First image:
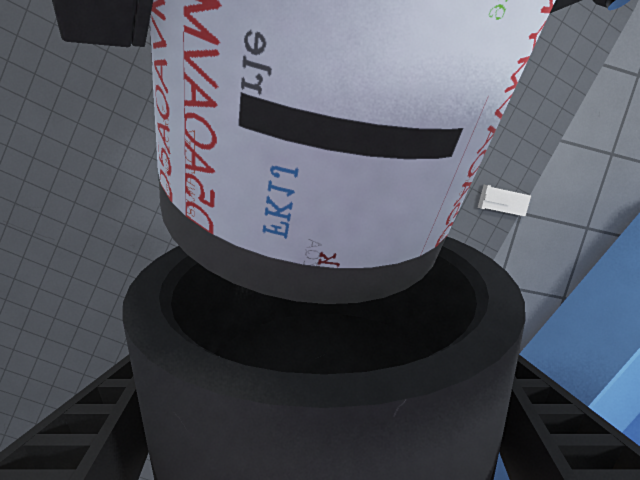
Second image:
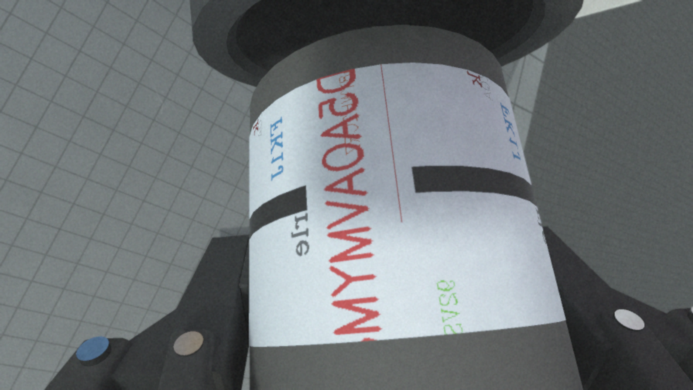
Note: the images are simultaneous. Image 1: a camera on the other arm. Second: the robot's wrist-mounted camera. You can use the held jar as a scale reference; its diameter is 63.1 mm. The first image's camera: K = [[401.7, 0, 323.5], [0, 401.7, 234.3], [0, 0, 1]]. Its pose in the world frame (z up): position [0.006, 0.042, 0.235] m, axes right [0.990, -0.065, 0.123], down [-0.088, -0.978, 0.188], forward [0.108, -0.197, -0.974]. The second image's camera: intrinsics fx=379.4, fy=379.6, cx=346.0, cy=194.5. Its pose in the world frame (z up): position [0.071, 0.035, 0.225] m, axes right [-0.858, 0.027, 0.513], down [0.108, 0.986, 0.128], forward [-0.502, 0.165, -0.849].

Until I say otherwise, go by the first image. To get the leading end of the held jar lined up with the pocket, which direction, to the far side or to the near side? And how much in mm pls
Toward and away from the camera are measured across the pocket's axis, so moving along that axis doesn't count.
8.2 mm to the near side
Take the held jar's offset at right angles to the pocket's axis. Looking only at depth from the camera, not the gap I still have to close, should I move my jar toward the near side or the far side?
Toward the near side.
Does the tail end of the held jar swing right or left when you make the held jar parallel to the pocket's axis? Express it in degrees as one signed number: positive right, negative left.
-10
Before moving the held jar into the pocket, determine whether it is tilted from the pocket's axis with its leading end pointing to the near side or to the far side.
far side
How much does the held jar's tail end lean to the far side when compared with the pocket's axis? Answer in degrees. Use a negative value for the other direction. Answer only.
-16
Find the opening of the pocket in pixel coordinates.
(323, 271)
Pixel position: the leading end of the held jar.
(305, 210)
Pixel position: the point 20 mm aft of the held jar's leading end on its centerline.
(321, 130)
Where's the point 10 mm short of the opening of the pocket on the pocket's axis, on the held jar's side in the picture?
(323, 229)
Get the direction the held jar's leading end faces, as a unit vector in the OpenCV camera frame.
[-0.19, 0.80, 0.58]
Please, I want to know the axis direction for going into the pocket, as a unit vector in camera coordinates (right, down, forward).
[0.00, 0.94, 0.34]
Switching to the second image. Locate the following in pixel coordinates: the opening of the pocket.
(379, 50)
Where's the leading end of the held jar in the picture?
(374, 109)
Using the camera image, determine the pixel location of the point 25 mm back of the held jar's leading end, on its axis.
(385, 200)
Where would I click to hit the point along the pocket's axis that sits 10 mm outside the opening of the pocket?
(382, 93)
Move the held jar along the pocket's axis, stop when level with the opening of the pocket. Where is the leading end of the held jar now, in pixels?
(371, 64)
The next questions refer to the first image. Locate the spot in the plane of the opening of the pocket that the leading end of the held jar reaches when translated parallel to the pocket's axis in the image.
(306, 257)
